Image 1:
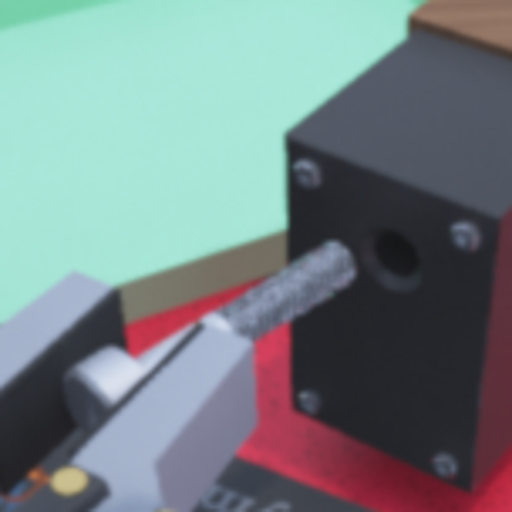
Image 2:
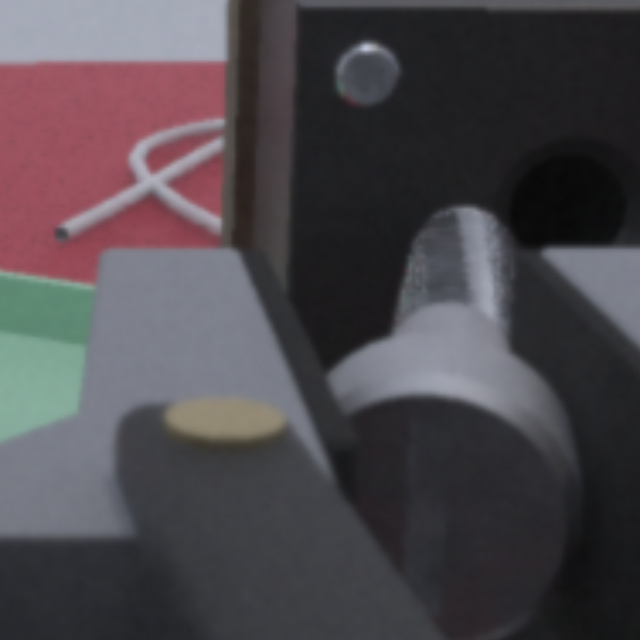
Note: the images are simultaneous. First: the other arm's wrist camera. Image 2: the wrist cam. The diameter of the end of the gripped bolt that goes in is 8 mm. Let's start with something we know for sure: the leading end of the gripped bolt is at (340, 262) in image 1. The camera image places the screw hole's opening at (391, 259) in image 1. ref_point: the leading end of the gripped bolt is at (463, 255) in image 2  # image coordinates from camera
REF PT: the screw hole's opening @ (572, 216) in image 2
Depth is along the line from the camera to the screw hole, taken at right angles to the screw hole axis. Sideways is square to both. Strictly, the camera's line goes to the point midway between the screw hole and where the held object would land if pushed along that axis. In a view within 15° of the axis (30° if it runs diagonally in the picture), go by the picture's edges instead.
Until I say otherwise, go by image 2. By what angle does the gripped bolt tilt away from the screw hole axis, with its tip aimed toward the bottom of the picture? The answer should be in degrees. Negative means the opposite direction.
0
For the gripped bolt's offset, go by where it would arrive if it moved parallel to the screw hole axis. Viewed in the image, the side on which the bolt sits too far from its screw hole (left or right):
Left
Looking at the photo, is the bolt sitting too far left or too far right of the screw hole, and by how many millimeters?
Too far left, 8.6 mm
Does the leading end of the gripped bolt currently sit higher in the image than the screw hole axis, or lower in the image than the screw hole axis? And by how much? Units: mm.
lower, 2.7 mm
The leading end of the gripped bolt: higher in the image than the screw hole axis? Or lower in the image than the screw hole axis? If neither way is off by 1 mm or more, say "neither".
lower
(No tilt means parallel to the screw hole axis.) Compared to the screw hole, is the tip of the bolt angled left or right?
Right.
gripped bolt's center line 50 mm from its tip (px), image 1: (108, 405)
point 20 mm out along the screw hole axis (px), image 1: (324, 323)
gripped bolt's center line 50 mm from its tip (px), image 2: (430, 496)
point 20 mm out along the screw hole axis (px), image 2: (638, 284)
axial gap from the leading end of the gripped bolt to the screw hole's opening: 2.5 mm
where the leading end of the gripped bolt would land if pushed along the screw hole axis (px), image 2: (458, 247)
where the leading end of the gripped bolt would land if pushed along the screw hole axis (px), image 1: (348, 254)
